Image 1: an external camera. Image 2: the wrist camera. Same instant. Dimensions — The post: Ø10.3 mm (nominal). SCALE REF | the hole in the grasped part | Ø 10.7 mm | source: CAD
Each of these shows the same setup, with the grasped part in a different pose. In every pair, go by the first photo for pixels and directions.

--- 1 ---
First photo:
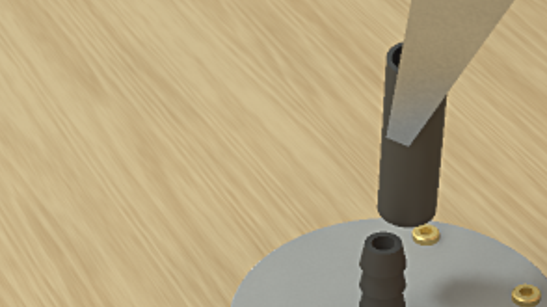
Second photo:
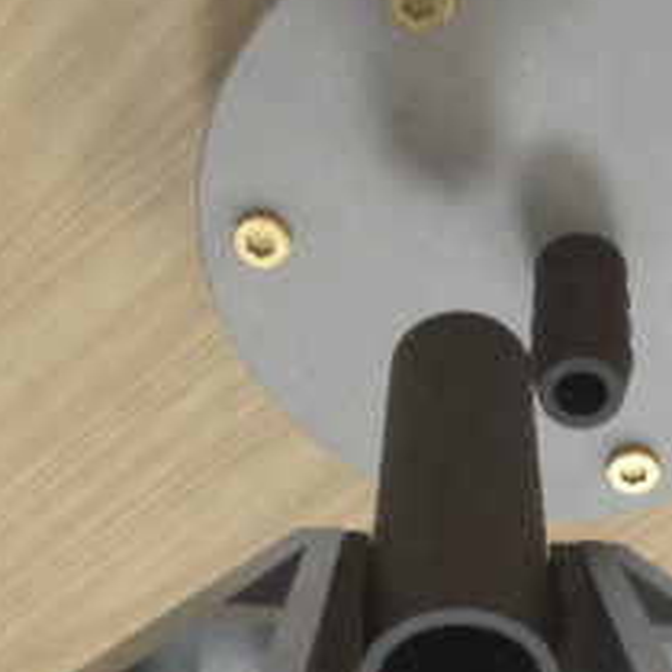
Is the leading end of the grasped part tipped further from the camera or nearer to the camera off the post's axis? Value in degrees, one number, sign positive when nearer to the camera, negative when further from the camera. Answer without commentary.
-5
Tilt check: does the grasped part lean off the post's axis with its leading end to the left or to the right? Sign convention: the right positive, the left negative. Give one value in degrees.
-2
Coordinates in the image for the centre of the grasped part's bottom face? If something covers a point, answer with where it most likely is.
(406, 209)
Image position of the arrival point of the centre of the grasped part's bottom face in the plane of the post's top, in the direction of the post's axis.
(406, 214)

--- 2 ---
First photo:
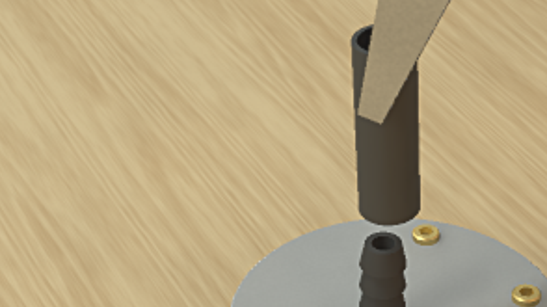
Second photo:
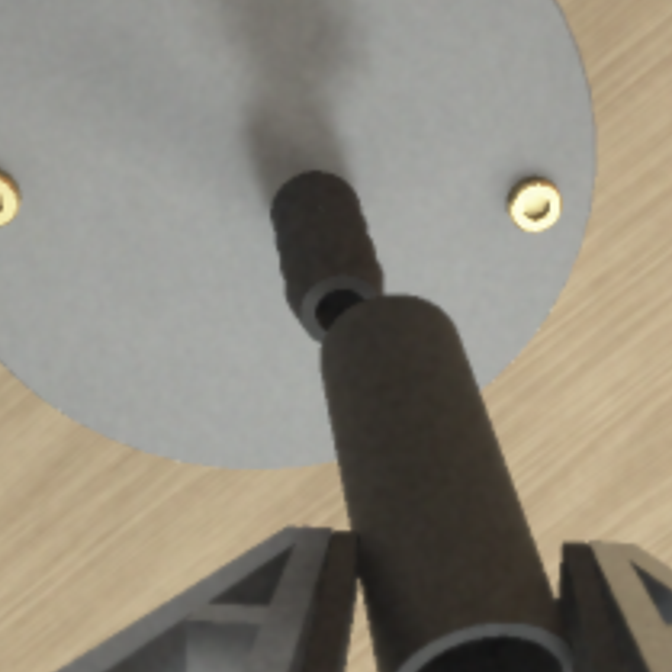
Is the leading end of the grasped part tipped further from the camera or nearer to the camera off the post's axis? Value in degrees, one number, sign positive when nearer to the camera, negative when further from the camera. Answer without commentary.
1
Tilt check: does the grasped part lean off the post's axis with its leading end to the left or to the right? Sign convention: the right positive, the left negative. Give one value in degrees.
2
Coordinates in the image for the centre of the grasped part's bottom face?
(389, 208)
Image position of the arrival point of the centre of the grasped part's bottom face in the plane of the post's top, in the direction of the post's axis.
(388, 252)

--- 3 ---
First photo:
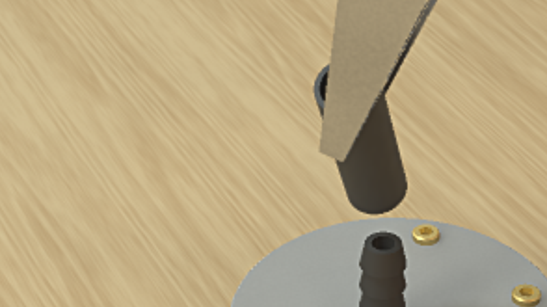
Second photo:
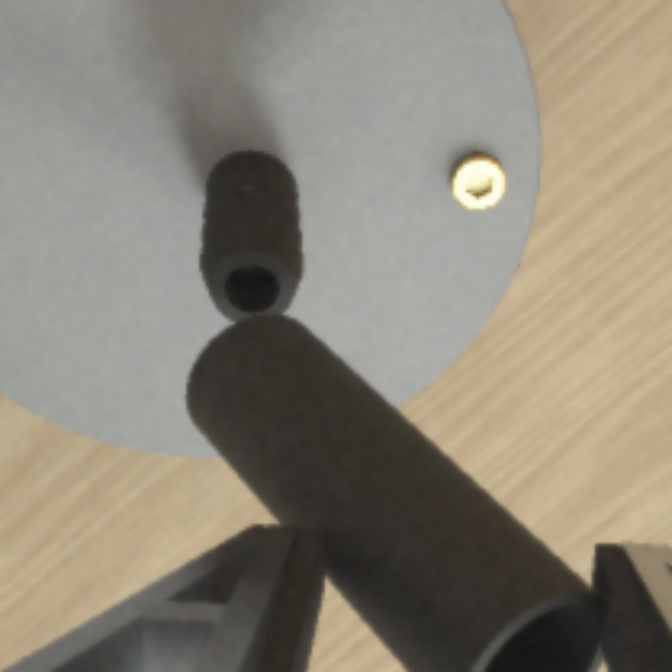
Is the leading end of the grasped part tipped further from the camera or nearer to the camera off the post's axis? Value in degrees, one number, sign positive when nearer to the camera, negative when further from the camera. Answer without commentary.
-26
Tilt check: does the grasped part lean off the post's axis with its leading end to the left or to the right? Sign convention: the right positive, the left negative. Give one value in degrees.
8
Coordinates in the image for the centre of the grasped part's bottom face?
(376, 188)
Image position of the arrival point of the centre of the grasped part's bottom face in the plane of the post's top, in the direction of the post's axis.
(376, 241)

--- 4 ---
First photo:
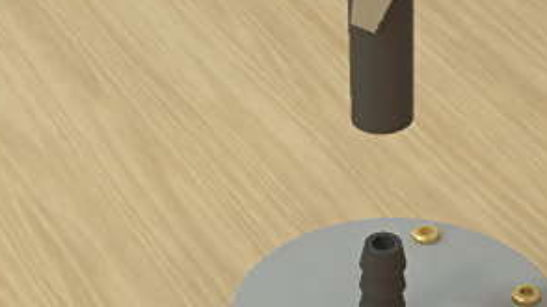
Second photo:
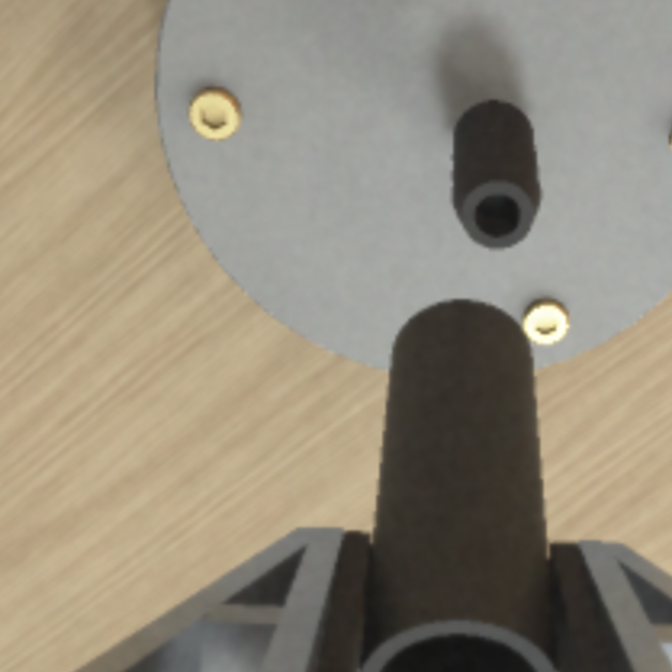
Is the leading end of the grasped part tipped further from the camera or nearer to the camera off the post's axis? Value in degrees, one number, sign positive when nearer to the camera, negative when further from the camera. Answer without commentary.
0
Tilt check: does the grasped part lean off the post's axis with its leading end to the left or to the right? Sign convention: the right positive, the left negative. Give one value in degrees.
2
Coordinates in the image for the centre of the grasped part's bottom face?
(382, 118)
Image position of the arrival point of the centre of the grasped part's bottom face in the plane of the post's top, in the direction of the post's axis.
(380, 231)

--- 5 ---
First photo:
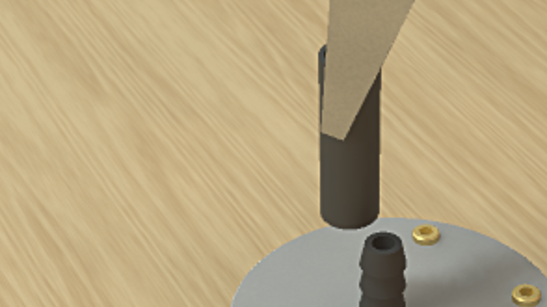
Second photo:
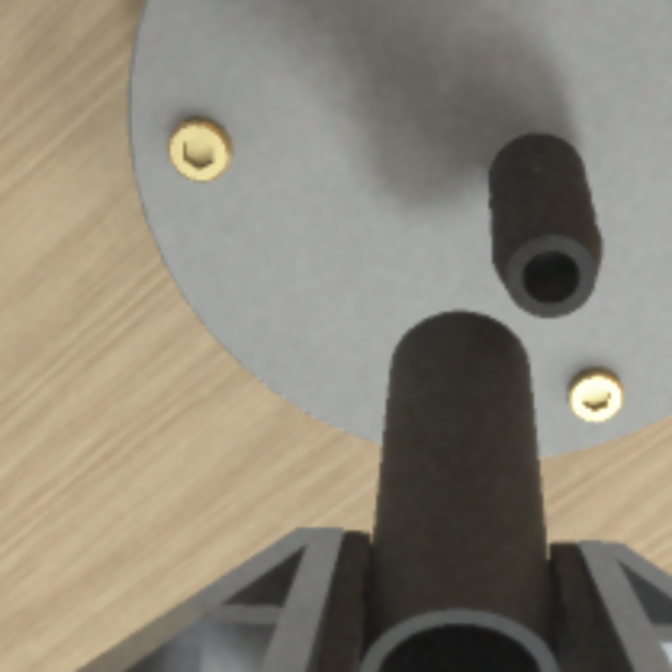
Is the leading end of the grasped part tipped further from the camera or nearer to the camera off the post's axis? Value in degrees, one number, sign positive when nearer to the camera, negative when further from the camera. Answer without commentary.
0
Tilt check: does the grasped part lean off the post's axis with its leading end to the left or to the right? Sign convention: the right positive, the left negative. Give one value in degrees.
0
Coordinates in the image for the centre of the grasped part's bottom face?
(349, 213)
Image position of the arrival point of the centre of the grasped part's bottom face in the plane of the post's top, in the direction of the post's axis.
(349, 216)
